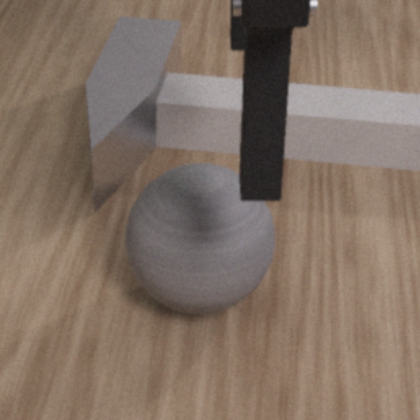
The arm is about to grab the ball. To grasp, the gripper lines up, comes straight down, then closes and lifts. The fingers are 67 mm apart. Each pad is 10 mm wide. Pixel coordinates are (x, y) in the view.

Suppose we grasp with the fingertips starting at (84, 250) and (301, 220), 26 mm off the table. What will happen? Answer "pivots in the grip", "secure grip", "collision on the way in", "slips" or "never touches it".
secure grip
